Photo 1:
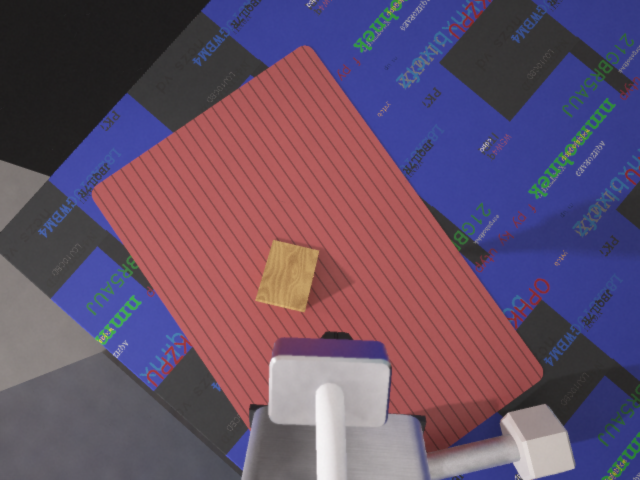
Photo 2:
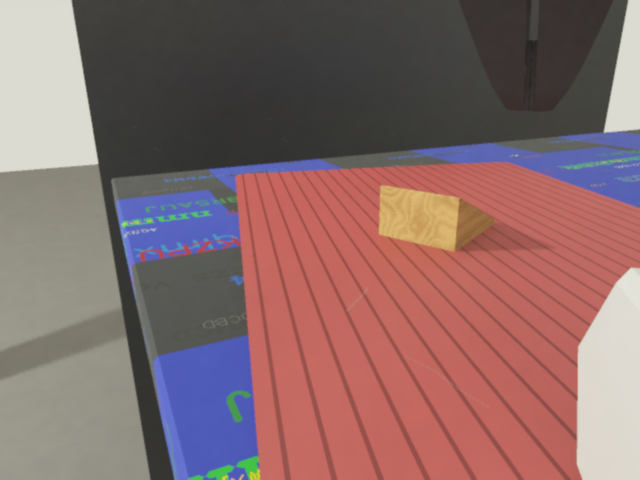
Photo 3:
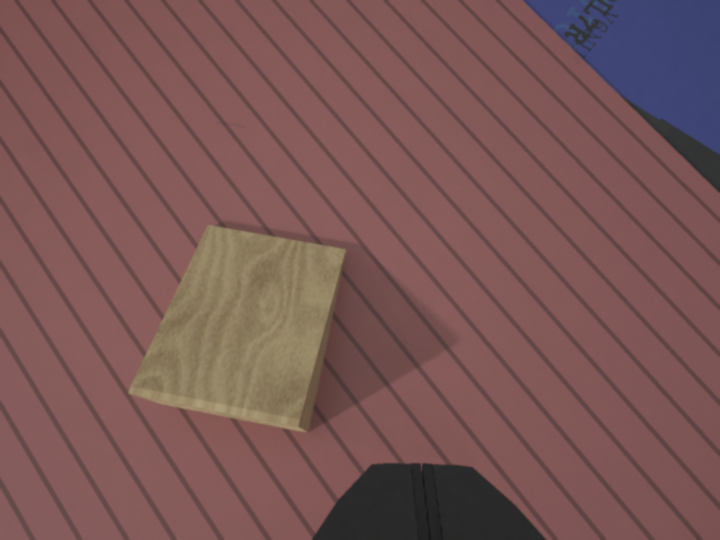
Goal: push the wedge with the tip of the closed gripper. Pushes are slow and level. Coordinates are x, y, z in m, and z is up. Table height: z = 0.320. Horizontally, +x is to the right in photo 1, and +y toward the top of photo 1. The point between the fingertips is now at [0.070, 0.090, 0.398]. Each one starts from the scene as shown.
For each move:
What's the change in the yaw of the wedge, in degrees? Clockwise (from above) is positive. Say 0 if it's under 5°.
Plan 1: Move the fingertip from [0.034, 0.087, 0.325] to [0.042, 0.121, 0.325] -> -23
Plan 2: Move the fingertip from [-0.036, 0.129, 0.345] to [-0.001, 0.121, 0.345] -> -18
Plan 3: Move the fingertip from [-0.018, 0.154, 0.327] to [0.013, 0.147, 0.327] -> 18
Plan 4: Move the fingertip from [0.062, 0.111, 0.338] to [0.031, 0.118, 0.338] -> 30
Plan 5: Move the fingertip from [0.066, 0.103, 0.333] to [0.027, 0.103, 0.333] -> 29
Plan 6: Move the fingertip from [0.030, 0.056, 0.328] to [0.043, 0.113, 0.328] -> -14
